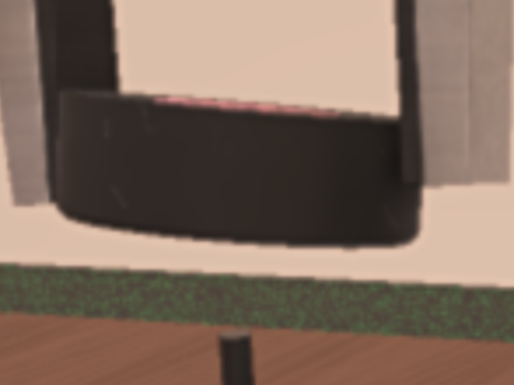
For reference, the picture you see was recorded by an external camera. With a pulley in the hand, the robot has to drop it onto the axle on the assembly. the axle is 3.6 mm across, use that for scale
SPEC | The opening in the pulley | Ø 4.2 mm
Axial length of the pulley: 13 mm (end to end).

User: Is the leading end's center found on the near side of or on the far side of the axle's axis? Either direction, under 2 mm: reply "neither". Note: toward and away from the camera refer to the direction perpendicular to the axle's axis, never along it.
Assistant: neither
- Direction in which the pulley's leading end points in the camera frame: [-0.08, 0.97, 0.23]
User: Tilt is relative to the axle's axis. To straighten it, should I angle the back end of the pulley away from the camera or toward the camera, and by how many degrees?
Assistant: Toward the camera, 3 degrees
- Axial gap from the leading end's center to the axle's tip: 11.3 mm
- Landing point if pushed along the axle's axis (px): (246, 333)
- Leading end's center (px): (239, 228)
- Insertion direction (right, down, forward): [0.03, 0.95, 0.30]
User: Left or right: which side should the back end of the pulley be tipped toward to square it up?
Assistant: Left
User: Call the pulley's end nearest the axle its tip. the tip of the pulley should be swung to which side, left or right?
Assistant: right
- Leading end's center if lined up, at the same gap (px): (227, 229)
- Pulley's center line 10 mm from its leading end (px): (245, 132)
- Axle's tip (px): (234, 333)
